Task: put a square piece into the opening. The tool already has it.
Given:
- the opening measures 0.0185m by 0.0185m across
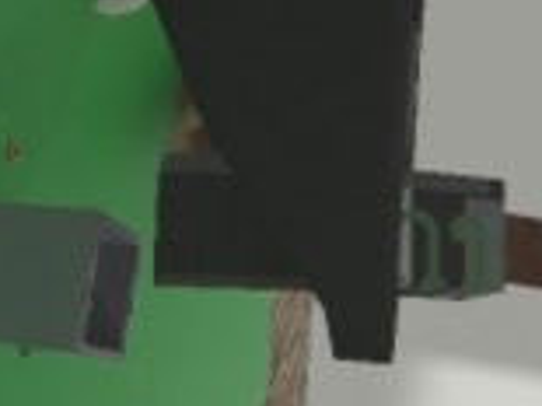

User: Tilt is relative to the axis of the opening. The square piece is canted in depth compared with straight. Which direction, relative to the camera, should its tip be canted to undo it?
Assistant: Away from the camera
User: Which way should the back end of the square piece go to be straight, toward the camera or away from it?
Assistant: Toward the camera, by 21°.
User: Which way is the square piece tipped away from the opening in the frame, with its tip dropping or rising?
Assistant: dropping
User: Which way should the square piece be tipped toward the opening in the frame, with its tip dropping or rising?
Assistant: rising
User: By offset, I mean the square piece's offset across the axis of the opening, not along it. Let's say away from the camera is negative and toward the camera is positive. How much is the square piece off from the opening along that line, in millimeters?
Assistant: +7 mm
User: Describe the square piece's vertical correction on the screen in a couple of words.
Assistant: Move it down
